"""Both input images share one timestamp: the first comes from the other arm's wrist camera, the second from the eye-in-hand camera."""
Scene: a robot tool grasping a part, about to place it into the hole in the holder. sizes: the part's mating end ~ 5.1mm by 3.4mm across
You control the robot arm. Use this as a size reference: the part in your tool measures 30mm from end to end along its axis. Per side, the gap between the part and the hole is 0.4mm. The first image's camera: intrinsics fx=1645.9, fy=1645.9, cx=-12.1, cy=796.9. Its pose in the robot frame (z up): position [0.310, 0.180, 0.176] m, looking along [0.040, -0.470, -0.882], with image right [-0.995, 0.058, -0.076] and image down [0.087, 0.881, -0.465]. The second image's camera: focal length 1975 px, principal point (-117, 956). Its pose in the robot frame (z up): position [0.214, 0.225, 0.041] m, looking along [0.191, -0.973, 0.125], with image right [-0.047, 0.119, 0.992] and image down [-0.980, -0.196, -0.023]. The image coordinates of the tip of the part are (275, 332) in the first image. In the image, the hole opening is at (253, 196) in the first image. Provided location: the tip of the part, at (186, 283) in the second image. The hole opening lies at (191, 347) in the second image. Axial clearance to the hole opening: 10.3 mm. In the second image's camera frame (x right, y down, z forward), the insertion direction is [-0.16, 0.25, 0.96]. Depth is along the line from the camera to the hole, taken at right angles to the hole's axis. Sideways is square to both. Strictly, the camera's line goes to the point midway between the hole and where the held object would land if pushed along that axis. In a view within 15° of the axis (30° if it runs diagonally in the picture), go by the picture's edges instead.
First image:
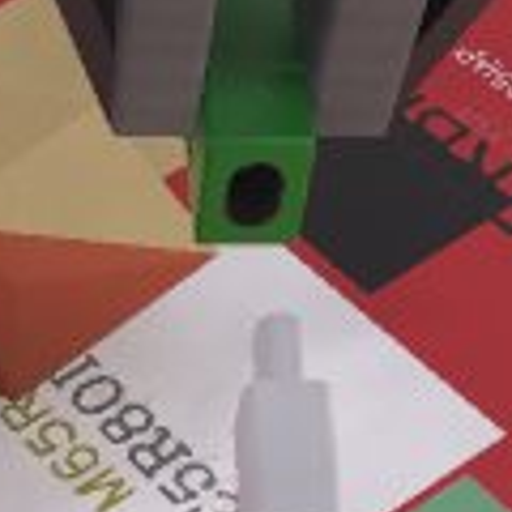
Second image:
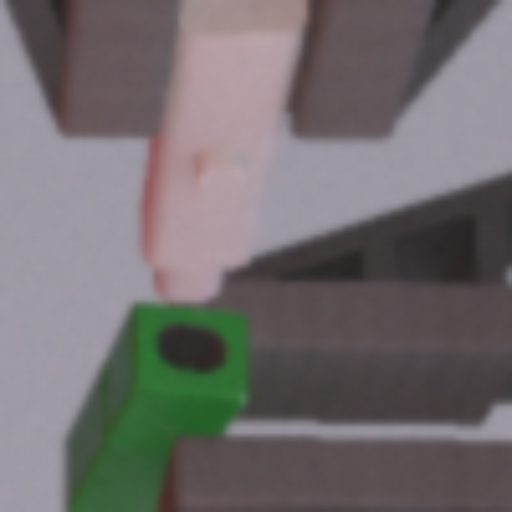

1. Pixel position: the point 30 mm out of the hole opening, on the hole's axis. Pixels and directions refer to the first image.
(290, 505)
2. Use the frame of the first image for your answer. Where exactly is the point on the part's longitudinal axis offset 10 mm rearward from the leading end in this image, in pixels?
(284, 450)
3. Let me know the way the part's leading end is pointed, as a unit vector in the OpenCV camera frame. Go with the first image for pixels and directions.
[-0.01, -0.95, 0.32]
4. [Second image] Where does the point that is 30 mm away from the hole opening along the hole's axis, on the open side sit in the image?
(331, 100)
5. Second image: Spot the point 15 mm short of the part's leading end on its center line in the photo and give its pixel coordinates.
(210, 154)
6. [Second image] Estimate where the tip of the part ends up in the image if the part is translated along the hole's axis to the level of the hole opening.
(147, 357)
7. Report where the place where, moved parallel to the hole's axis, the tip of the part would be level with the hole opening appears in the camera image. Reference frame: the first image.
(263, 235)
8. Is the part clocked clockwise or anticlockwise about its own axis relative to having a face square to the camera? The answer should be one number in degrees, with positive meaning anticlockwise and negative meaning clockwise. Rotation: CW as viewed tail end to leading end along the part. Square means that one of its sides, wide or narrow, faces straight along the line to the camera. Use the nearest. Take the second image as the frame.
11
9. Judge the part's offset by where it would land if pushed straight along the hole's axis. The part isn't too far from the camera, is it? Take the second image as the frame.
No, it isn't.
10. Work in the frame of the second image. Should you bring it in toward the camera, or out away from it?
Out away from it
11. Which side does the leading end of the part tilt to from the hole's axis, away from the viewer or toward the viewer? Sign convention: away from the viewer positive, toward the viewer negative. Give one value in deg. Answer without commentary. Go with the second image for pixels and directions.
5
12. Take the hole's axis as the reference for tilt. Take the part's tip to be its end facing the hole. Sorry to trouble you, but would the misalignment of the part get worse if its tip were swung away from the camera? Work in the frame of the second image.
Yes
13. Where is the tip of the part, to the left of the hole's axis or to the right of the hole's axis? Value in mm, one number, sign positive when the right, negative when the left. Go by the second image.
-2.7
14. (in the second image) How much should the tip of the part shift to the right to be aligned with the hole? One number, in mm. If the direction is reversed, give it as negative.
2.7
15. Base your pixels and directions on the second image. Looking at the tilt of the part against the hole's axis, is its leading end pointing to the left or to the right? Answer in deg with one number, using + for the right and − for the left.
10
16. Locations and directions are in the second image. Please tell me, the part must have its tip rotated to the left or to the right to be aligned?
To the left.
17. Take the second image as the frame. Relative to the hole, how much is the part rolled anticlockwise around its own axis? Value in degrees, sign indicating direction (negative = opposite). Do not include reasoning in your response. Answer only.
1
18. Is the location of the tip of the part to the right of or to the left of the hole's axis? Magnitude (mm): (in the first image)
0.4 mm right
